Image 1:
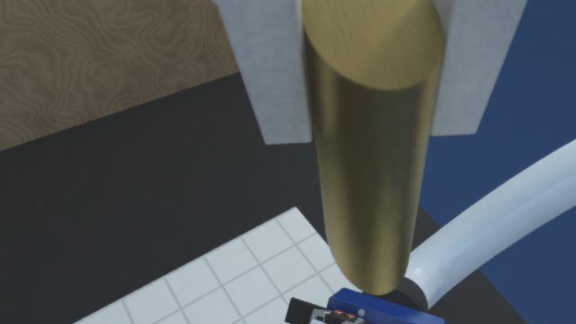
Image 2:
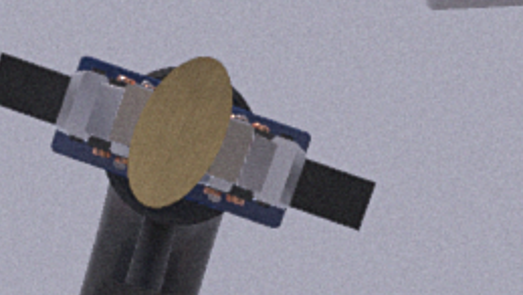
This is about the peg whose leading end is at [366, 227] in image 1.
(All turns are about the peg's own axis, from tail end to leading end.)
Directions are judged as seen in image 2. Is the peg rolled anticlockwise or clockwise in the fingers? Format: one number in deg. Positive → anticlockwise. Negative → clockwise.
-7
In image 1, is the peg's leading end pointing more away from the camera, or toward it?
away
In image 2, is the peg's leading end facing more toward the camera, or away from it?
toward
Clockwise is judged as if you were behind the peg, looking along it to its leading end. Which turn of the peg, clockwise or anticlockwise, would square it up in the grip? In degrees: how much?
7 degrees clockwise
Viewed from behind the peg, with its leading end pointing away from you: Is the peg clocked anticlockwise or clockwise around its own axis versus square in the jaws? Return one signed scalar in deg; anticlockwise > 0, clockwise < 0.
7
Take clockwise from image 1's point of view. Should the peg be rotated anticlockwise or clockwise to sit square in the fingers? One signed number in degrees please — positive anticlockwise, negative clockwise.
-7
